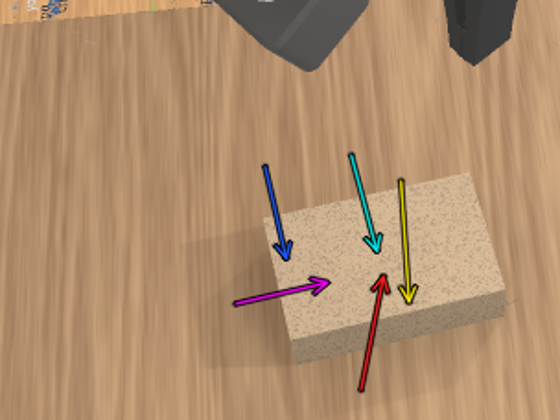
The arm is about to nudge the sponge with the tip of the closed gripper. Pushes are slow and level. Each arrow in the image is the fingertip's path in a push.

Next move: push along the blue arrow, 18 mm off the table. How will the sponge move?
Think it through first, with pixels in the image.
The push goes from [264, 166] to [286, 258].
In the image, it goes mostly down.
The center of mass is at [384, 267]. Projected to the push's height, it's at [383, 263].
The push's line passes left of the center of mass.
Pushing down, left of the center of mass, turns it counterclockwise.
Answer: It slides, and turns counterclockwise by about 20° (seen from above).
